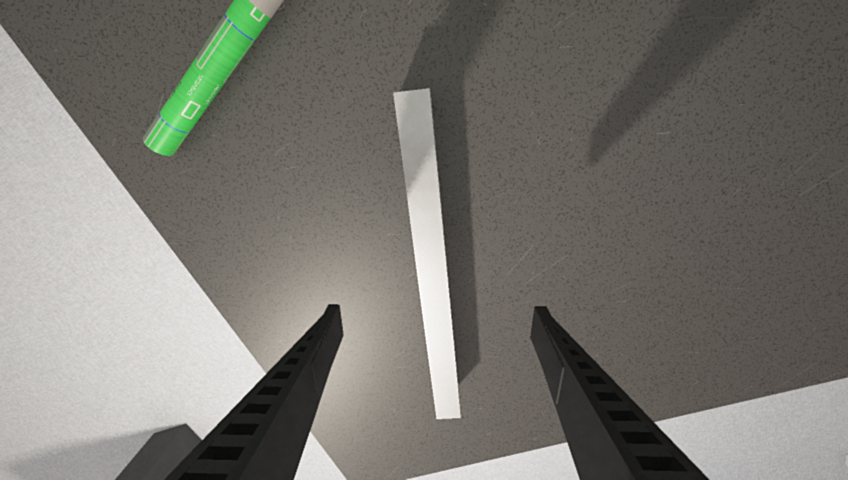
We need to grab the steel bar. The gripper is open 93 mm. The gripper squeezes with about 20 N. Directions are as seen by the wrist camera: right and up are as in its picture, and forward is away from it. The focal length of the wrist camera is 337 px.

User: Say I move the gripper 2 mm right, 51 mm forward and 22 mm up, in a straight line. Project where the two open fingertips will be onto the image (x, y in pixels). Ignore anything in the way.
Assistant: [364, 268] and [509, 268]

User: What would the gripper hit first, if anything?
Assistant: Nothing

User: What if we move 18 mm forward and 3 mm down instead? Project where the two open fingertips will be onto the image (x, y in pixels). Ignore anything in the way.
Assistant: [350, 318] and [521, 319]

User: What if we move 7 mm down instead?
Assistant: [342, 335] and [531, 337]

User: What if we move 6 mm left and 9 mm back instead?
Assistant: [324, 324] and [523, 326]

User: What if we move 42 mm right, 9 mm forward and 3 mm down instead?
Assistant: [426, 321] and [607, 323]

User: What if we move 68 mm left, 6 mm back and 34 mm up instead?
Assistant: [196, 252] and [389, 253]

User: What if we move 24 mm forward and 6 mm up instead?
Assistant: [352, 299] and [517, 300]

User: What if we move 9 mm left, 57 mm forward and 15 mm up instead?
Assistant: [349, 276] and [490, 277]

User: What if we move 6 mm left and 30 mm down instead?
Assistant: [329, 380] and [519, 383]
